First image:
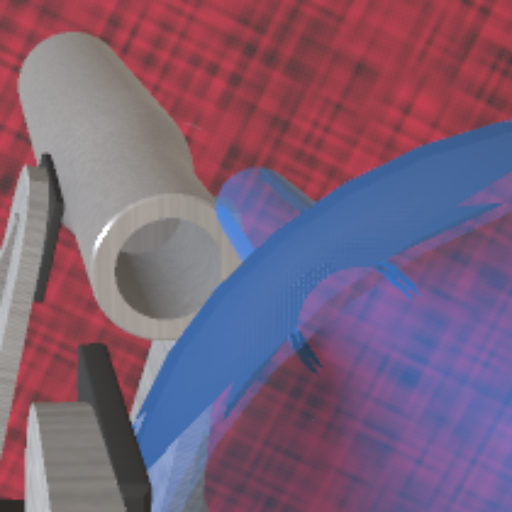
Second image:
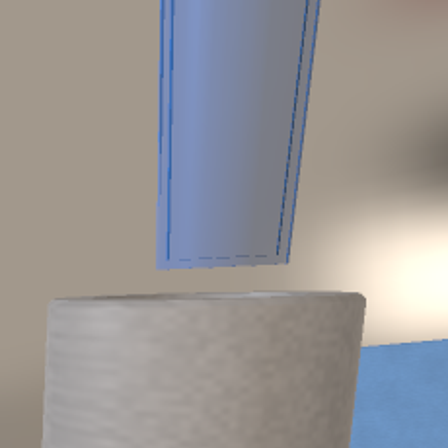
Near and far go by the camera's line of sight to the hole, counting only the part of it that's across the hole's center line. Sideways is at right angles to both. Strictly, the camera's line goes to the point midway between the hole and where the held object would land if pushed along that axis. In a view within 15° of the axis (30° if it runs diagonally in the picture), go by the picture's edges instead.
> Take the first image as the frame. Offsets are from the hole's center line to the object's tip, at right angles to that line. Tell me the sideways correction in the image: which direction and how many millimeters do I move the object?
Left, 10.4 mm
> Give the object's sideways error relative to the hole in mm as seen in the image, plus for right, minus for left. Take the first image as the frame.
+10.4 mm
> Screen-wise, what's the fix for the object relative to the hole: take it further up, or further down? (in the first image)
Take it further down on the screen.
